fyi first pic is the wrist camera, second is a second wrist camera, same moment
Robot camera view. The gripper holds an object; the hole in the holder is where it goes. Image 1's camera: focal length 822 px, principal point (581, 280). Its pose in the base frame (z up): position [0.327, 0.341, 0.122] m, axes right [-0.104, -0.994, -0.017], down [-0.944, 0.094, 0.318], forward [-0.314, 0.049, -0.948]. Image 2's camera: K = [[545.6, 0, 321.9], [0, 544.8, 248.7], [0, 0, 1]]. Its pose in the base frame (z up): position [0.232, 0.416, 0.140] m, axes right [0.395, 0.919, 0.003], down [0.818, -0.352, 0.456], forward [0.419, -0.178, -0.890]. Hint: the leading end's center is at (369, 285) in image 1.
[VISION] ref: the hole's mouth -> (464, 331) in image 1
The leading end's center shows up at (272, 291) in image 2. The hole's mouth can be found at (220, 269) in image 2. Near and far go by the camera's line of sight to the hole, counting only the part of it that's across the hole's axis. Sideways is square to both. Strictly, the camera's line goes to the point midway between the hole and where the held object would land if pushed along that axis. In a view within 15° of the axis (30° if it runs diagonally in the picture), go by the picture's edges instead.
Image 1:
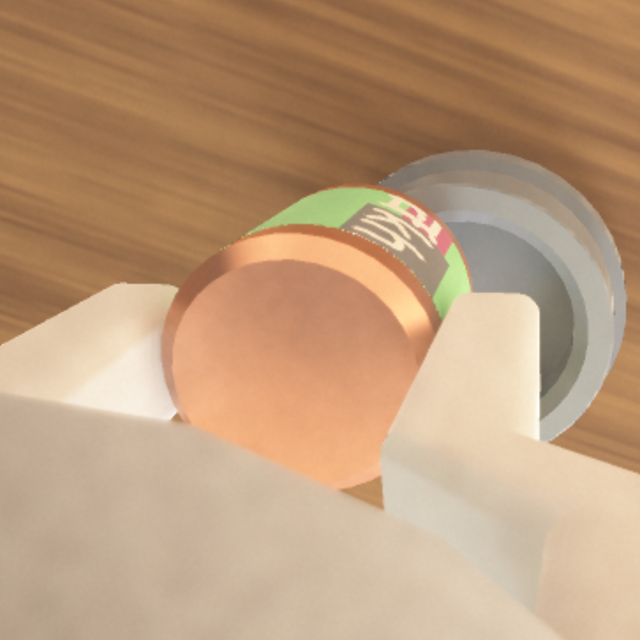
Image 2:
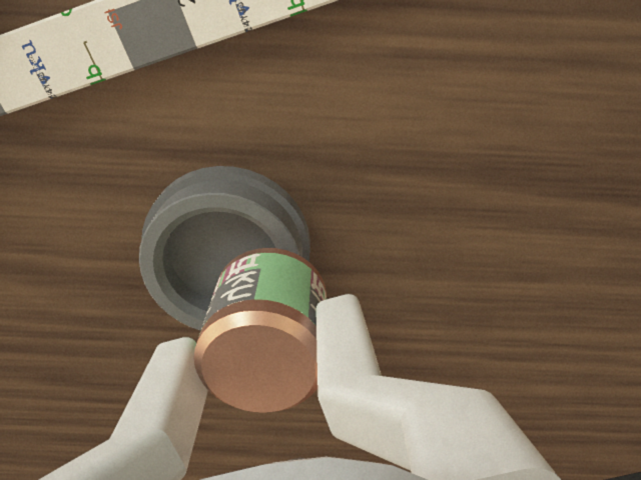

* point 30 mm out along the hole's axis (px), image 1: (421, 437)
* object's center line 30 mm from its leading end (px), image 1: (296, 375)
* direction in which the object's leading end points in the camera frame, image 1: [-0.01, -0.29, 0.96]
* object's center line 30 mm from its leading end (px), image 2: (258, 370)
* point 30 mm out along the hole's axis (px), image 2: (197, 337)
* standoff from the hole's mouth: 4.1 mm
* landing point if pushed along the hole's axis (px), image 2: (273, 283)
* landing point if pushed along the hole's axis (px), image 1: (376, 275)
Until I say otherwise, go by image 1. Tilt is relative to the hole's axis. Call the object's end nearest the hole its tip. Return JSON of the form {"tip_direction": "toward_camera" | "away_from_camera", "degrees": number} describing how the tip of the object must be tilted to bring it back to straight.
{"tip_direction": "toward_camera", "degrees": 2}
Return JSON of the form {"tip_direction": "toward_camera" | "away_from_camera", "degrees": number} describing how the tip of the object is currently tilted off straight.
{"tip_direction": "away_from_camera", "degrees": 2}
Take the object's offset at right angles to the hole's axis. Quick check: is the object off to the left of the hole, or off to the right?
It's off to the left.
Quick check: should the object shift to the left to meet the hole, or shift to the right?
It should shift to the right.
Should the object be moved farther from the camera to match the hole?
Yes
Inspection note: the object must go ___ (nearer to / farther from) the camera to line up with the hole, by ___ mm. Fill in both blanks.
Farther from, 0.9 mm
